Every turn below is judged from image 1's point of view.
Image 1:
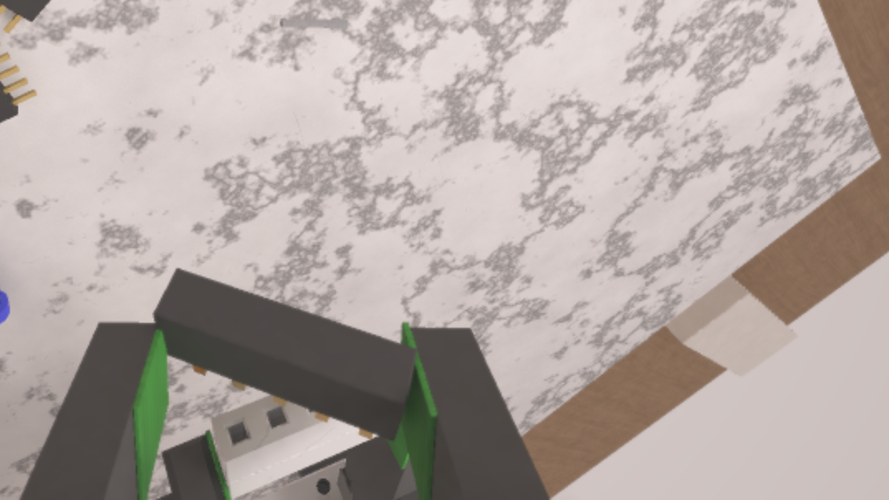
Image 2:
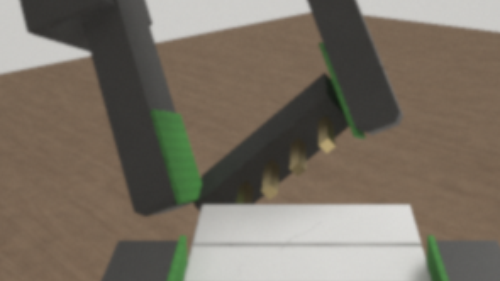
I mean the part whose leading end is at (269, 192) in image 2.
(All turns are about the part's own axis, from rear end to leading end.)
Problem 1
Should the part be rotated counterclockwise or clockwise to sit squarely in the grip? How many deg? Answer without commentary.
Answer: Counterclockwise, 19°
